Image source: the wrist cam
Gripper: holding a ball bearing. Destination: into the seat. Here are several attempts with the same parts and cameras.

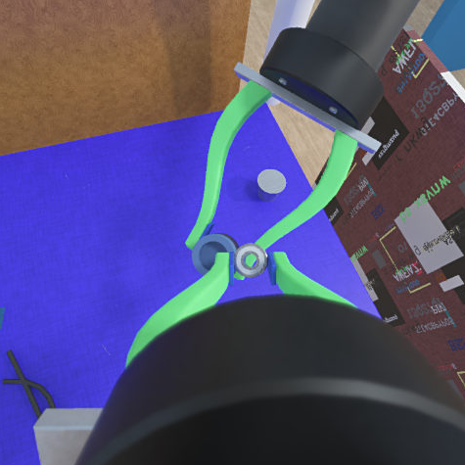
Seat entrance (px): (213, 256)

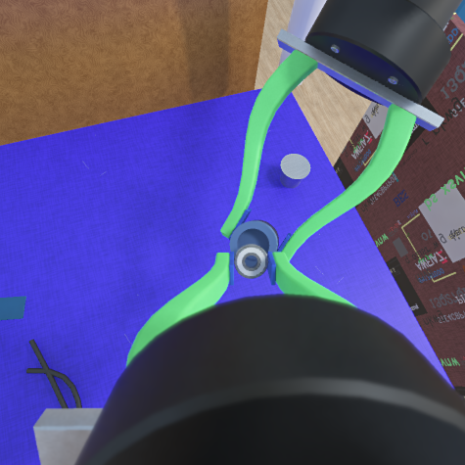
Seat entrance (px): (253, 245)

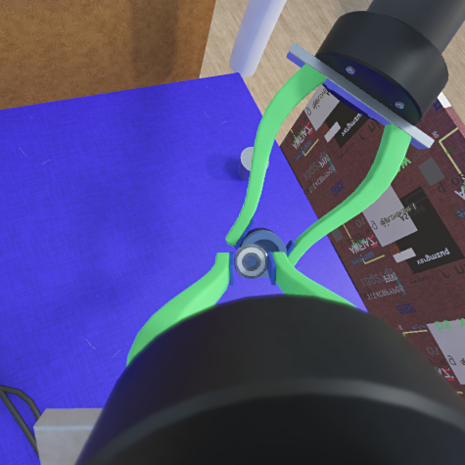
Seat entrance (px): (264, 255)
